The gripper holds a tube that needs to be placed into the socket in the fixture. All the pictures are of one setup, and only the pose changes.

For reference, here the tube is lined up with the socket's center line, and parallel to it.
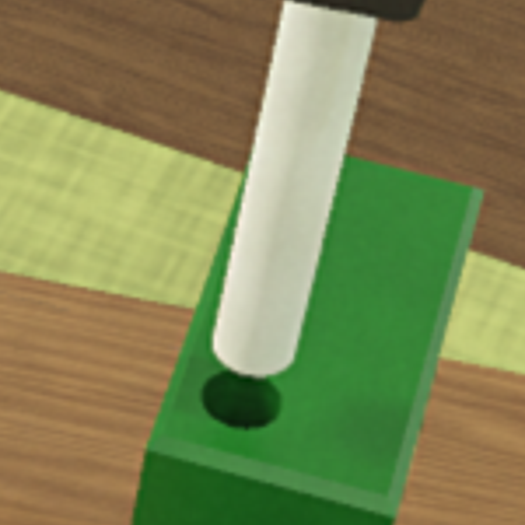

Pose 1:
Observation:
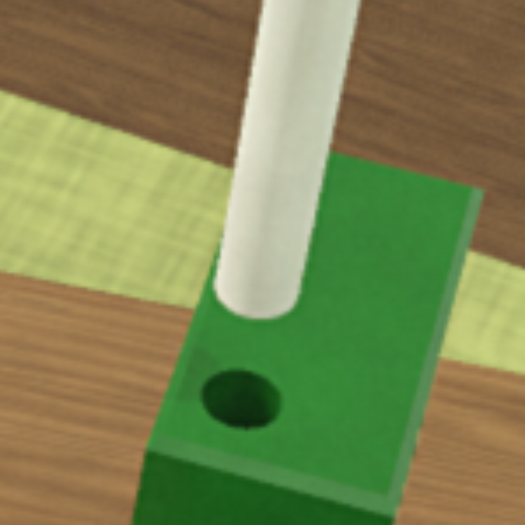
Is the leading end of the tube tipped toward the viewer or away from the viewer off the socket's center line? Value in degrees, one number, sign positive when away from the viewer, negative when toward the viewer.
1.3
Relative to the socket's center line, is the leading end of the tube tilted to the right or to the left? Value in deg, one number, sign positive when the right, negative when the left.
1.3
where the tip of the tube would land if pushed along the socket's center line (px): [234, 387]
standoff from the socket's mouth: 20.7 mm

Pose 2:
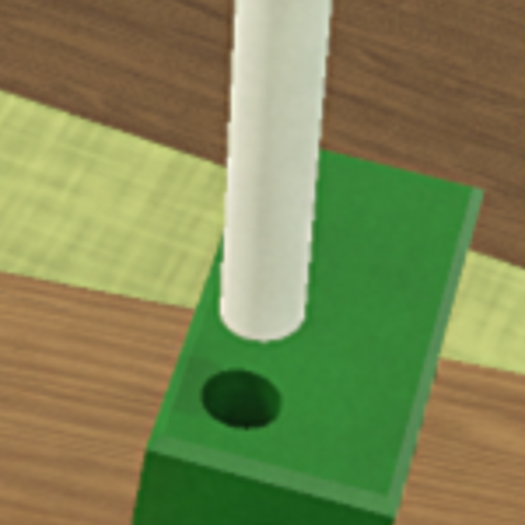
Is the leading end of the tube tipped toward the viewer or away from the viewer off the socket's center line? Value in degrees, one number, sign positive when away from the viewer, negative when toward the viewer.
2.3
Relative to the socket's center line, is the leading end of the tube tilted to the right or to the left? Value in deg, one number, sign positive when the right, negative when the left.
6.2
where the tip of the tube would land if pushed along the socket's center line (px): [242, 399]
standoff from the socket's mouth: 18.7 mm

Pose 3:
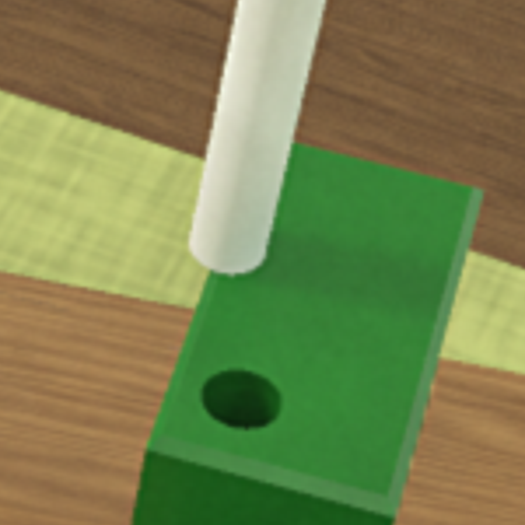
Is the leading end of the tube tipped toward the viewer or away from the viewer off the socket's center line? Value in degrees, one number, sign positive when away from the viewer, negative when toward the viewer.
1.9
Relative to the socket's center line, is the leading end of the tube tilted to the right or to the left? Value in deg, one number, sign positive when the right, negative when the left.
-0.5
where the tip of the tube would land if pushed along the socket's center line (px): [227, 247]
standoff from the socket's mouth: 0.4 mm

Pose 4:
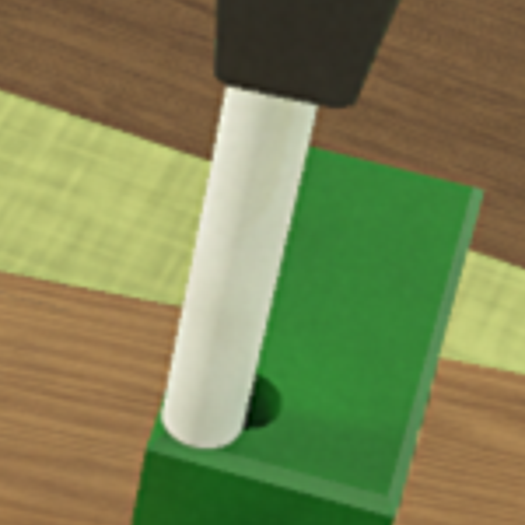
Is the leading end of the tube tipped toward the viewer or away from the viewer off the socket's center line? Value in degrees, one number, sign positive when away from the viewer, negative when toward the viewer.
-0.7
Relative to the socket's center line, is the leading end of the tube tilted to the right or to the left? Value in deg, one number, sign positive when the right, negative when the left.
-0.1
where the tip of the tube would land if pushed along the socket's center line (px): [202, 419]
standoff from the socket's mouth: 0.2 mm

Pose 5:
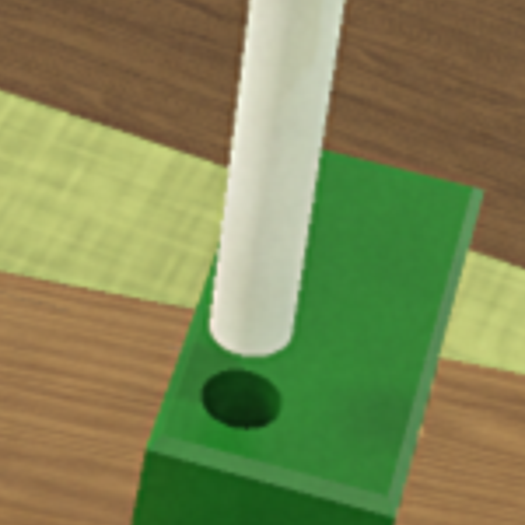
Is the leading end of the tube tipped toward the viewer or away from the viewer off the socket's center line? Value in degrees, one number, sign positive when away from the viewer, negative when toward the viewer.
-1.9
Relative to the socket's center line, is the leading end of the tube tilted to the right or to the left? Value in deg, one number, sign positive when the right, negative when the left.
3.4
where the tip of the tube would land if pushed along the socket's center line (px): [237, 385]
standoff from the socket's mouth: 12.4 mm

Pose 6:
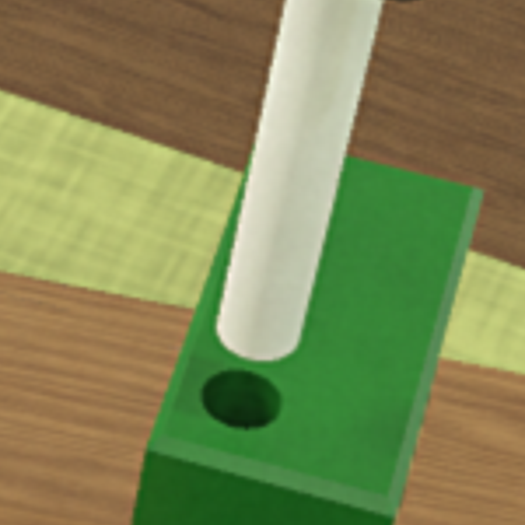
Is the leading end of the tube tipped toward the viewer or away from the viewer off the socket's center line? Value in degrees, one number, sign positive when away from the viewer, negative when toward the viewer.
0.0
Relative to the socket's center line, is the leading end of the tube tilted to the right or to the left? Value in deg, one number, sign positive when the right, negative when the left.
0.0
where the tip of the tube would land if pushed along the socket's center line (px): [242, 399]
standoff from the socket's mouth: 14.6 mm

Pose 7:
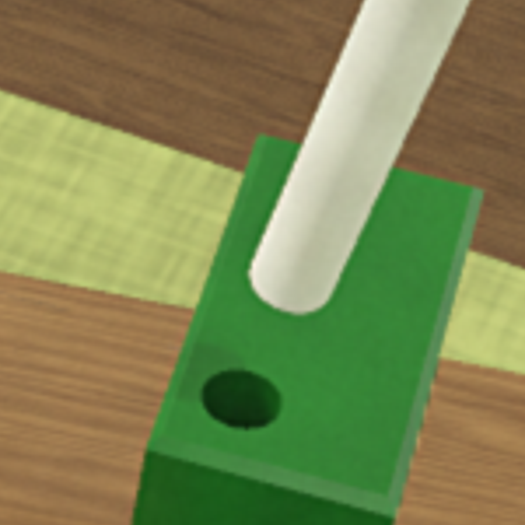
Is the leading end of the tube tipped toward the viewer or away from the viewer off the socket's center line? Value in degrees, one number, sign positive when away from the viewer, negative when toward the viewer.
4.3
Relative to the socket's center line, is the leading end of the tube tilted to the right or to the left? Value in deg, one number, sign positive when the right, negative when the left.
-7.3
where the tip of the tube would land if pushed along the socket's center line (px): [265, 389]
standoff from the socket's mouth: 22.8 mm
